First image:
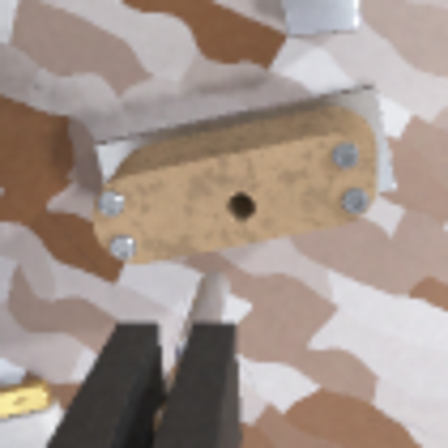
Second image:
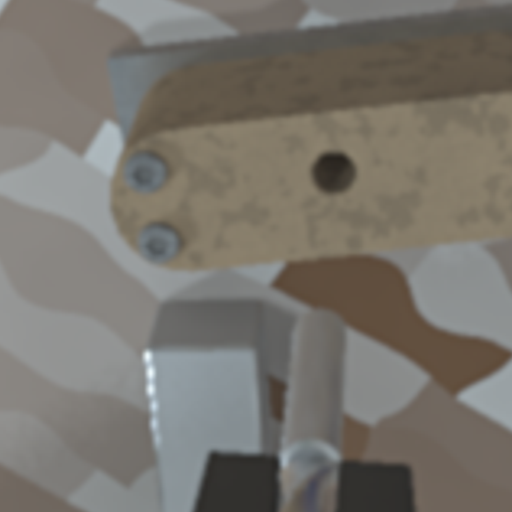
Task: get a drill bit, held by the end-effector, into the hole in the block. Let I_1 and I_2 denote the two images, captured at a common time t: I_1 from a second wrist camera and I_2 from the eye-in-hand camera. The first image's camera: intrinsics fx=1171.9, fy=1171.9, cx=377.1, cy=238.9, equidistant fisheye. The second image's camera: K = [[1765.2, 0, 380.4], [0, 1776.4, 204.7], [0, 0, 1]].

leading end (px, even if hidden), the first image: (215, 285)
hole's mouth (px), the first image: (240, 207)
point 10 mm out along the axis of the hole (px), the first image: (235, 222)
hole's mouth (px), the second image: (334, 173)
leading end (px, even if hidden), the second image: (320, 330)
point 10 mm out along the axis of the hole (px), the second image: (331, 203)
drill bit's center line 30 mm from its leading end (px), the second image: (309, 480)
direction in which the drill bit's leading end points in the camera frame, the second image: [0.00, -0.38, 0.92]
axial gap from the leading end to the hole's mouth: 44 mm
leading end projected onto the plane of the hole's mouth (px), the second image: (334, 172)
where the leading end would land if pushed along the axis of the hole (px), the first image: (240, 207)
